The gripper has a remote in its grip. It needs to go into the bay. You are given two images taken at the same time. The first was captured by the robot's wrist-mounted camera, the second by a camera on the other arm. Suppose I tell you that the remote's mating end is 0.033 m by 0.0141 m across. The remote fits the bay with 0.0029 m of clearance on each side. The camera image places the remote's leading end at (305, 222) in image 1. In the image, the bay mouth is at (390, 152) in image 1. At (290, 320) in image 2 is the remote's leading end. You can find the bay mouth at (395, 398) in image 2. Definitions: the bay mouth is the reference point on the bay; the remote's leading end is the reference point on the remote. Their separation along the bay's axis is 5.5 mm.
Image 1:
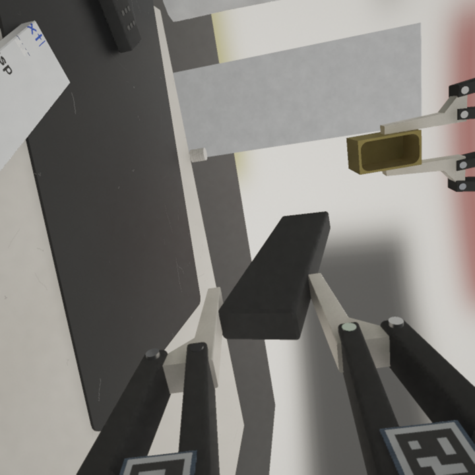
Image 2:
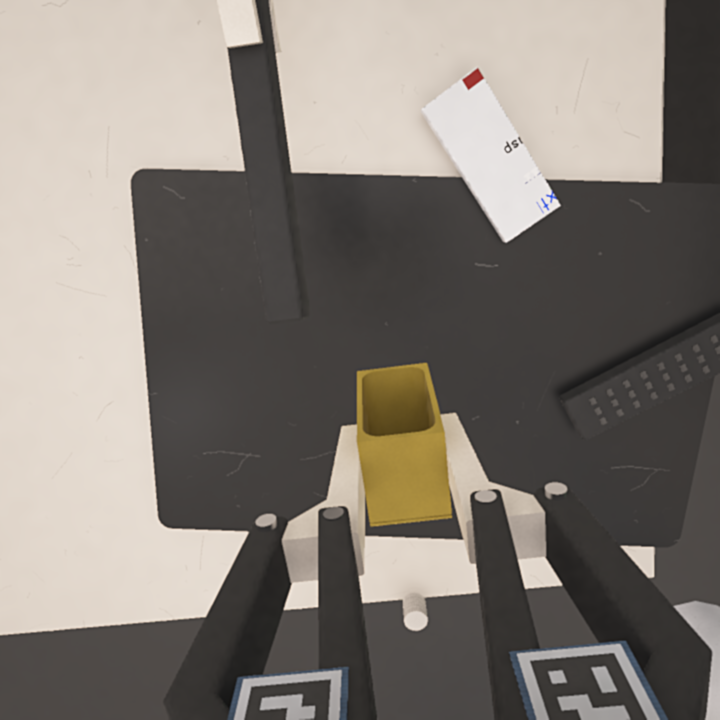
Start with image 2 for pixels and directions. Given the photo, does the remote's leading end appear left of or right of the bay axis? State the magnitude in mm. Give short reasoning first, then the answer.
Tip at (290, 320), bay at (395, 398)
Gap along the axis ≈ 5.5 mm
Pushed straight in, it lands at (292, 333)
Its miss has a component of 88.6 px left
Scale that way ≈ 2.89 px/mm
Offset = 88.6 / 2.89 = 30.7 mm
Answer: 30.7 mm left

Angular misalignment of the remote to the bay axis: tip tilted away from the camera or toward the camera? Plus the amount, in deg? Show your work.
If it were straight, the remote would be seen about 70° from end-on
It's seen about 88° from end-on
Its back end leans 88 - 70 = 18° away from the camera, so its tip points toward the camera
Answer: 18° toward

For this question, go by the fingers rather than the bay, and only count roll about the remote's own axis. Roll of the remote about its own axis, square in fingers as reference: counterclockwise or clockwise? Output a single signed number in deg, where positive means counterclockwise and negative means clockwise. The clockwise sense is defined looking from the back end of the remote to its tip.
3

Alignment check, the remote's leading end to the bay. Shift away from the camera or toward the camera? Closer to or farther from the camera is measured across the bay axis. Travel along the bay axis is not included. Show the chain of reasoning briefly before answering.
Image 2: tip at (290, 320), bay at (395, 398)
Image 1: tip at (305, 222), bay at (390, 152)
Let g be the gap along the axis, d the offset away from image 2's camera, and s the offset to the right in image 2
s ≈ -30.7 mm
In image 2 it looks 35.2 mm out along the axis: 0.87 g + 0.49 d + 0.05 s = 35.2
In image 1 it looks -35.4 mm out along the axis: 0.38 g - 0.79 d - 0.48 s = -35.4
Solving: g = 5.1 mm, d = 65.9 mm
Answer: Toward

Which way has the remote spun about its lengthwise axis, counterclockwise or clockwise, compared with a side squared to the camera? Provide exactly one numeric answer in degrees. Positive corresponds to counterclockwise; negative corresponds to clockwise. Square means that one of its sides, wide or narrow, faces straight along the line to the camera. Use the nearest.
-7

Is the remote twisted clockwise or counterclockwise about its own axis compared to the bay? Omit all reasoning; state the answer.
Counterclockwise

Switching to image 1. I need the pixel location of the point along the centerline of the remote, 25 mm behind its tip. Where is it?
(300, 235)

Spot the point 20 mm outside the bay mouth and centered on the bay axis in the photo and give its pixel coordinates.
(402, 156)

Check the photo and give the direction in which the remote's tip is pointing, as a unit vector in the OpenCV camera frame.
[0.31, -0.35, 0.88]

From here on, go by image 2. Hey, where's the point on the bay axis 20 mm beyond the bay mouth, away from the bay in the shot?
(388, 336)

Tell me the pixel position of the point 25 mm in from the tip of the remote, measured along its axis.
(281, 256)

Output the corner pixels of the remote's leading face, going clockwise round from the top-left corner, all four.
(269, 324), (280, 320), (308, 317), (301, 320)

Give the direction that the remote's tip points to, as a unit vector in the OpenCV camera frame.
[0.12, 0.99, 0.12]

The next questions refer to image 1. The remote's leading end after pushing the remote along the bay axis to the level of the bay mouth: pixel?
(304, 220)
